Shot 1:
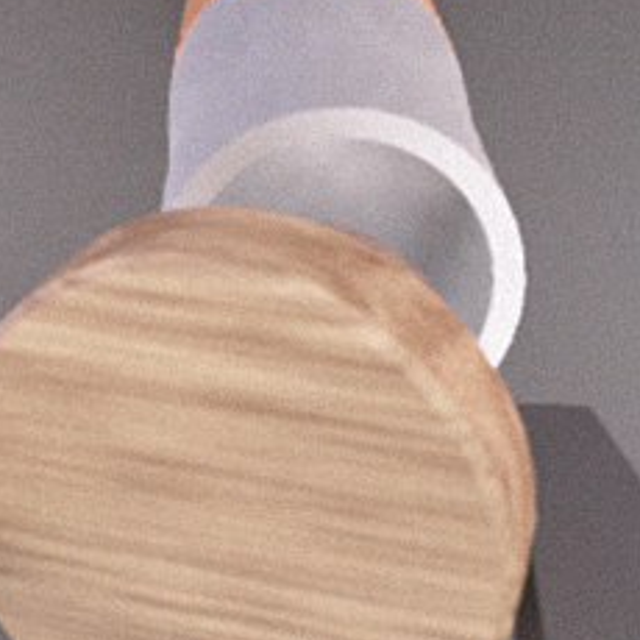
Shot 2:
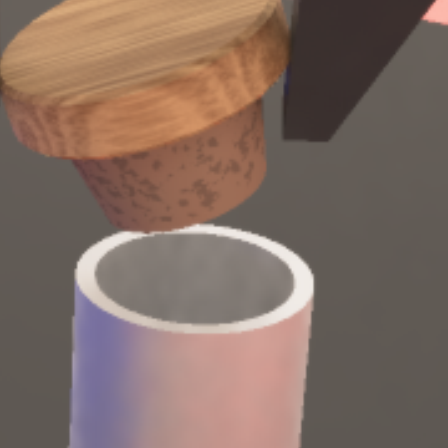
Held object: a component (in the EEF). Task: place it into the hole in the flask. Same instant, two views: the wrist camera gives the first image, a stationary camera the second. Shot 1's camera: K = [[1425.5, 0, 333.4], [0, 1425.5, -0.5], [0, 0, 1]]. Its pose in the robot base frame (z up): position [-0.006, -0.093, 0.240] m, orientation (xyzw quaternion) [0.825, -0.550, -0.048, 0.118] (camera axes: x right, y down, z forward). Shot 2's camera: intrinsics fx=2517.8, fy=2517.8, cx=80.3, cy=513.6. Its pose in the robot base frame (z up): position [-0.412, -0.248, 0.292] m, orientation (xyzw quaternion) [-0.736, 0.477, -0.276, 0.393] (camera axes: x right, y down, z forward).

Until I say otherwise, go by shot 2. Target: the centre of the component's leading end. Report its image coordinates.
(185, 189)
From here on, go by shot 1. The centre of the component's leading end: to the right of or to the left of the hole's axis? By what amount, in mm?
Left, 2.3 mm
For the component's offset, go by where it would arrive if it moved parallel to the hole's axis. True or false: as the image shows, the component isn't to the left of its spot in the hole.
False
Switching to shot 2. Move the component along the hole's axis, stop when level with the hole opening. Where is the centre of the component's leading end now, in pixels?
(180, 275)
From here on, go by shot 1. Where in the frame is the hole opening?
(339, 285)
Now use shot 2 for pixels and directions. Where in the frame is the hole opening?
(194, 276)
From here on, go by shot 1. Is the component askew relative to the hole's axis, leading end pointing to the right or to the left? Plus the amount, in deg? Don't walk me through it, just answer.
Right, 19.2°
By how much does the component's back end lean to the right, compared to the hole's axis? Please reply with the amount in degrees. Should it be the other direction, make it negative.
-19.2
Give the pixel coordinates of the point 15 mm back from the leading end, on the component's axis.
(271, 439)
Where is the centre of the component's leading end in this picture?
(323, 353)
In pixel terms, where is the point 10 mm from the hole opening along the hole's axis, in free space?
(344, 330)
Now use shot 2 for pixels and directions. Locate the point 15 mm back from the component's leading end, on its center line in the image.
(159, 107)
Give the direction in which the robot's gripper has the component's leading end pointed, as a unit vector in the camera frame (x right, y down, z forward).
[0.30, 0.80, 0.52]
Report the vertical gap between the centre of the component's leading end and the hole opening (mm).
15.4 mm
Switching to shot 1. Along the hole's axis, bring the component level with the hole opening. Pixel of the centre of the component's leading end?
(316, 281)
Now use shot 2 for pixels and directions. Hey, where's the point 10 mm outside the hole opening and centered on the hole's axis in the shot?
(198, 221)
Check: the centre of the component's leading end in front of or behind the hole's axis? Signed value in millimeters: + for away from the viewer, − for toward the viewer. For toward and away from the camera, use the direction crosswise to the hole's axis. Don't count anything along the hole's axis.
+0.3
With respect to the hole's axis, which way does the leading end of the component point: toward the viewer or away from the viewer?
Away
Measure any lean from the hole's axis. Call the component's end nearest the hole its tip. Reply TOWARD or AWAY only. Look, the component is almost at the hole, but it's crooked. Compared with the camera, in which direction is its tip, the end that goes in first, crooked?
AWAY
